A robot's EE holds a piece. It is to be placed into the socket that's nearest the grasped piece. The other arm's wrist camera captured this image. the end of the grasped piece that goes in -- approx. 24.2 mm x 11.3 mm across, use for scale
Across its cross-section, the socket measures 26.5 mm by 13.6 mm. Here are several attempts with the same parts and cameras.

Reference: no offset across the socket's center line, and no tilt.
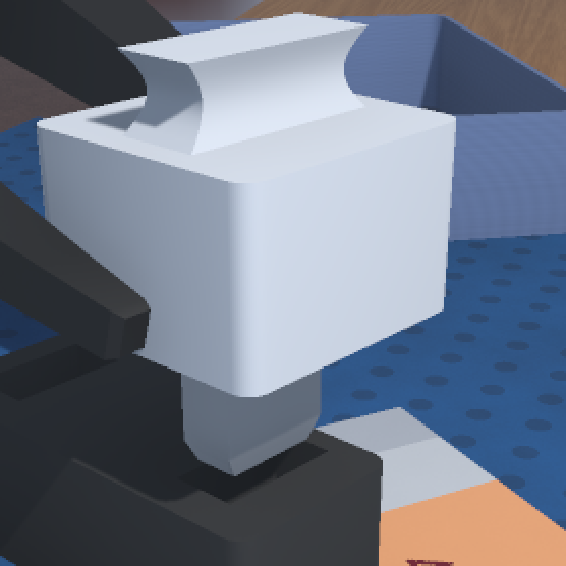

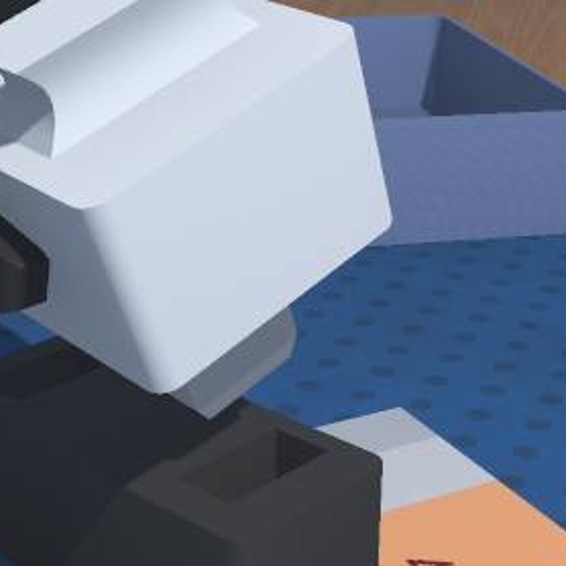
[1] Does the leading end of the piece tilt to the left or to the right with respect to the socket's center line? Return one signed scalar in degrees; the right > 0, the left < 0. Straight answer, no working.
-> 14
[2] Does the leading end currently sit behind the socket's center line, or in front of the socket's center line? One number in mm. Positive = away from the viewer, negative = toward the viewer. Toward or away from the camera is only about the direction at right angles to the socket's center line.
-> 2.7
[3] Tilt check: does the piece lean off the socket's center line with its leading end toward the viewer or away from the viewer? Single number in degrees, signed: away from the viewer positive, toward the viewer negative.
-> 15
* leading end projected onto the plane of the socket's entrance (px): (236, 457)
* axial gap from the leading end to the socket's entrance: 16.4 mm

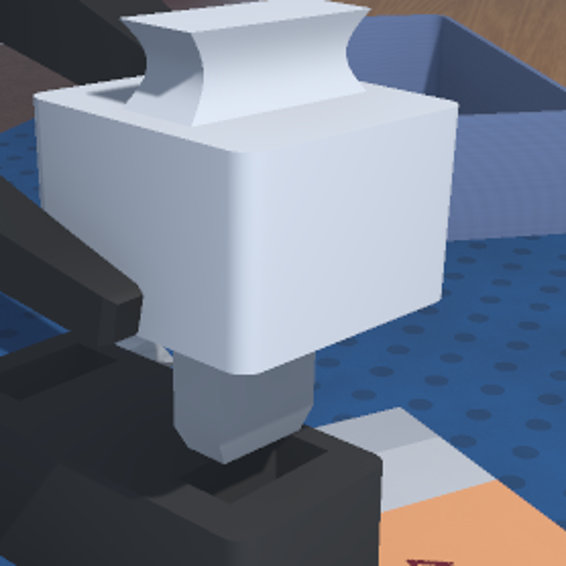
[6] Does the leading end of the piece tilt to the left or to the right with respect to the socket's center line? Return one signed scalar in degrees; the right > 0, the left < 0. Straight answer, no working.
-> -2
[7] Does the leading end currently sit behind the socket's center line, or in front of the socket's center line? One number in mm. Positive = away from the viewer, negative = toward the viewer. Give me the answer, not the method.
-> -2.5
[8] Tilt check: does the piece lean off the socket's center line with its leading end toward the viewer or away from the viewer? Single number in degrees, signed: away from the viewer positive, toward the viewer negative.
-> -2
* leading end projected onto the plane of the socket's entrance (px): (245, 471)
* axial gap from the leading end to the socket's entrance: 6.8 mm

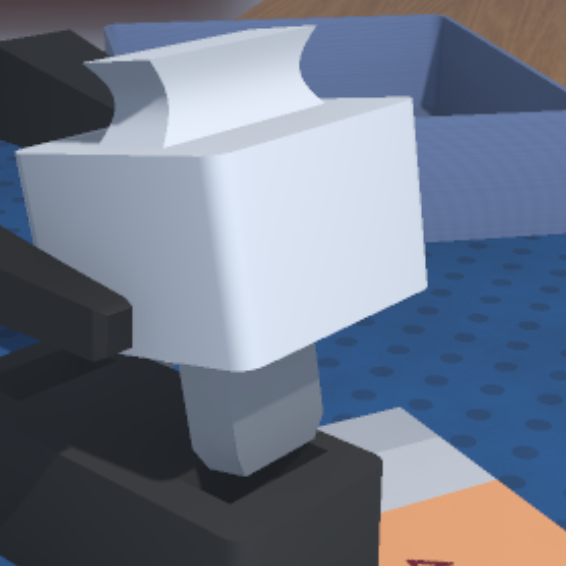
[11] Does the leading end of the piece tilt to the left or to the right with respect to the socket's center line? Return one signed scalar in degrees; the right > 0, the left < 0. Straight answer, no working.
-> 7
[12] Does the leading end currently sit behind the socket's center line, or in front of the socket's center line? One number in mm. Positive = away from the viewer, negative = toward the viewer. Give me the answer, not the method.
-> 2.3
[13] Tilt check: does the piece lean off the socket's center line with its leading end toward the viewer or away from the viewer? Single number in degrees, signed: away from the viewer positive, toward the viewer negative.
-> -7
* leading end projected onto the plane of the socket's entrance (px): (262, 458)
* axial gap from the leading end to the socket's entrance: 1.1 mm

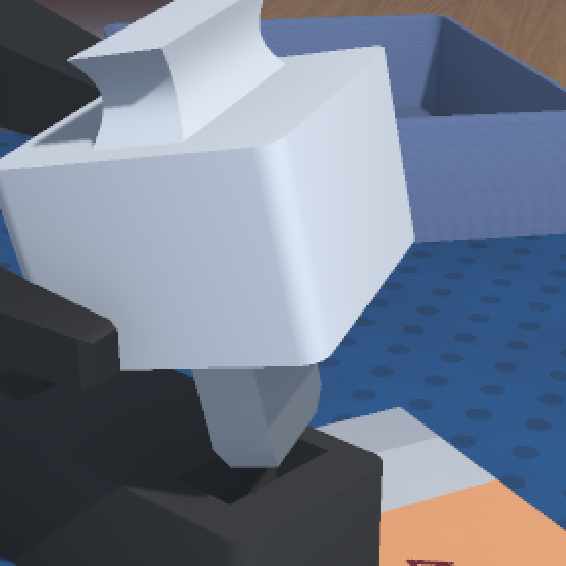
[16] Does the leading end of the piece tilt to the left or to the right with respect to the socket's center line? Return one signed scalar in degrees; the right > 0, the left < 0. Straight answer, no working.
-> 12
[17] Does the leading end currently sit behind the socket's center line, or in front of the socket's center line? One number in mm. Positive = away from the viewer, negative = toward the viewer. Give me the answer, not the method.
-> -5.2
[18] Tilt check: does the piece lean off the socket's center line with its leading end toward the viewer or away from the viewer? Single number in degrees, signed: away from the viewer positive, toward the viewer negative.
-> -1
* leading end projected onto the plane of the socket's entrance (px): (274, 478)
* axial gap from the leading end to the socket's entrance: 8.1 mm

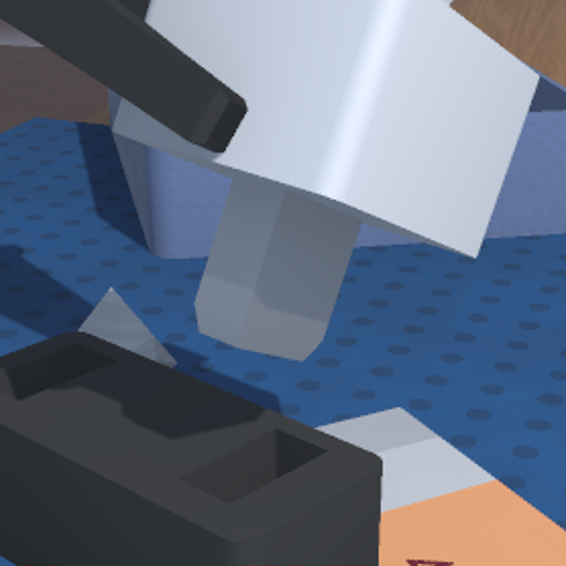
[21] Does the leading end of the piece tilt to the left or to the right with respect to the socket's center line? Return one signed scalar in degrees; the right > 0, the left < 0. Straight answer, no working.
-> -19
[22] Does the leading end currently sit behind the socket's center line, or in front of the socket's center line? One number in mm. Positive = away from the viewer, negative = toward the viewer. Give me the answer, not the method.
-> 0.2
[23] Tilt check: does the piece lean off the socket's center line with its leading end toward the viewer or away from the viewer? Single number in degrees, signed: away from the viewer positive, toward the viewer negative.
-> -19
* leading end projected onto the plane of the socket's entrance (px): (254, 463)
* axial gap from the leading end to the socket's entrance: 23.5 mm

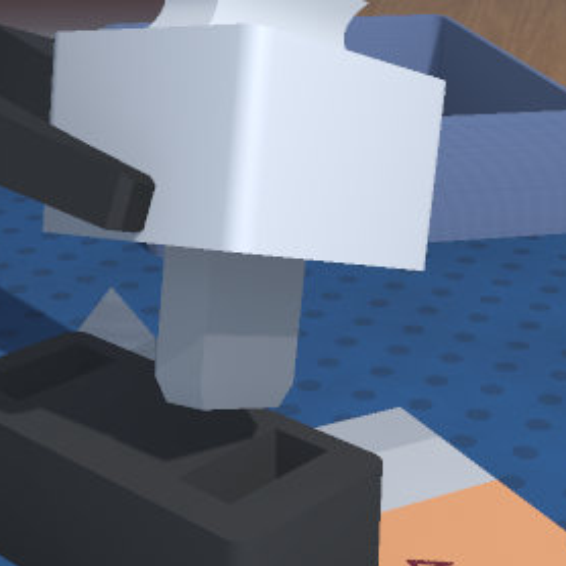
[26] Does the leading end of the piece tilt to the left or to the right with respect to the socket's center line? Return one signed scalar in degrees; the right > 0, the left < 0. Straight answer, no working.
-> -6
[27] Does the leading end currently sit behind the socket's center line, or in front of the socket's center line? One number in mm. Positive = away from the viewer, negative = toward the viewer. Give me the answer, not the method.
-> -0.4
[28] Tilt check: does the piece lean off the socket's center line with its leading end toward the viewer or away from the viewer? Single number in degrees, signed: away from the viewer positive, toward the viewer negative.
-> -20
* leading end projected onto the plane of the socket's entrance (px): (225, 465)
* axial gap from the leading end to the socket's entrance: 12.7 mm

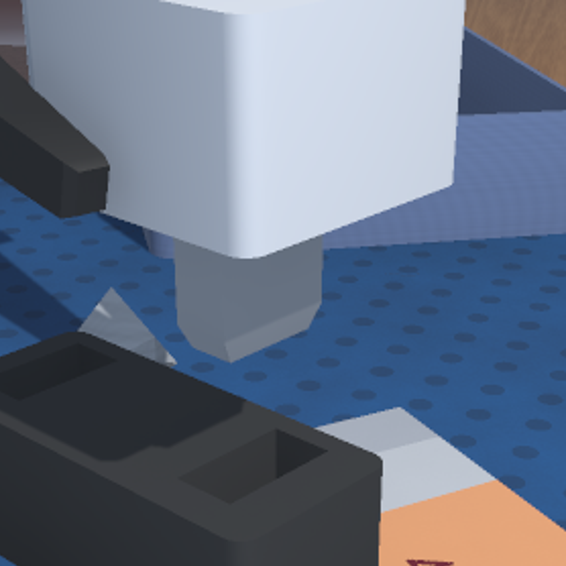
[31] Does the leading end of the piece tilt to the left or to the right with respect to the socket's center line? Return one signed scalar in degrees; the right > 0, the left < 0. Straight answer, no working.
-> 0
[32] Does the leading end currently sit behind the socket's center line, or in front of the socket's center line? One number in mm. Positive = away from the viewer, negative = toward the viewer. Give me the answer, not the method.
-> -1.1
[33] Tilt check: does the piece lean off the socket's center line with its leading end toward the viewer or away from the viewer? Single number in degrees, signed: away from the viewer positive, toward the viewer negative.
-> 0
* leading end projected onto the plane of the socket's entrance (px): (253, 467)
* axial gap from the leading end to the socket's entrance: 26.0 mm
